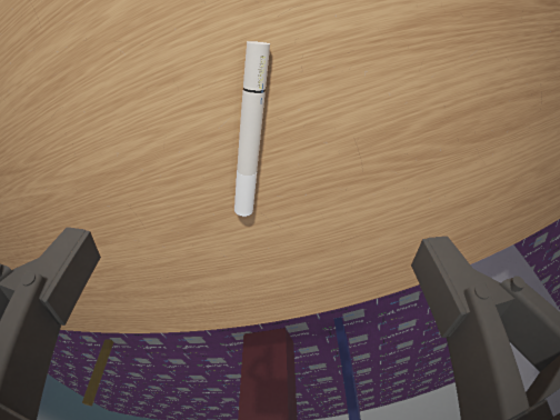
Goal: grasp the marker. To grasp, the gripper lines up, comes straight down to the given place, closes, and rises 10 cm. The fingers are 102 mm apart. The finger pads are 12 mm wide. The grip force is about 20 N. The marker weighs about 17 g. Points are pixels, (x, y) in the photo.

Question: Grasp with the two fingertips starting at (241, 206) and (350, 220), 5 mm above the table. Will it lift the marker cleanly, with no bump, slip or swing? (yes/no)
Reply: no
